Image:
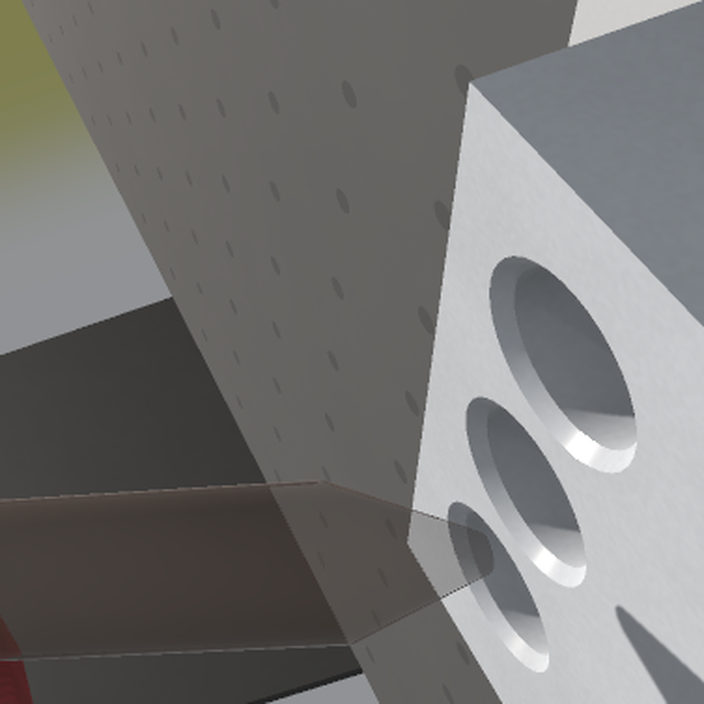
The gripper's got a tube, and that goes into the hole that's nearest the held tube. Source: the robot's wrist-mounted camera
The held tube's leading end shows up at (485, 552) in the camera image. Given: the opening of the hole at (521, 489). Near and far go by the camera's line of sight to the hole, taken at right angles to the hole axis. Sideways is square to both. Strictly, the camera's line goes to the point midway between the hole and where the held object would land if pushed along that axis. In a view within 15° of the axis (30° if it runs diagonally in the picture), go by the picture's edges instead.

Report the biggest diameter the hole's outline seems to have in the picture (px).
181
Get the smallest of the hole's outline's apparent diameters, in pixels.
59
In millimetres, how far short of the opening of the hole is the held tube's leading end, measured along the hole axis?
7.0 mm
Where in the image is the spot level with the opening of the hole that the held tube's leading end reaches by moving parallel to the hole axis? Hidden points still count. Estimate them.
(559, 528)
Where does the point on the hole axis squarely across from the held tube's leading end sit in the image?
(450, 512)
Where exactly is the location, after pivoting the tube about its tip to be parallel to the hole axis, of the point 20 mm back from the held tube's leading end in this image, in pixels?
(275, 618)
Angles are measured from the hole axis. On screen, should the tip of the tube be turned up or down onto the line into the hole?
up
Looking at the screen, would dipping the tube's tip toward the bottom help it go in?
No
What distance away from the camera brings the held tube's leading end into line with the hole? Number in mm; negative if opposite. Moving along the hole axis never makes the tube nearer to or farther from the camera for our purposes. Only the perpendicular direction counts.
3.8
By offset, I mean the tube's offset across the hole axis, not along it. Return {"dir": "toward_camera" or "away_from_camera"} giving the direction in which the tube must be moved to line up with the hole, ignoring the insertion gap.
{"dir": "away_from_camera"}
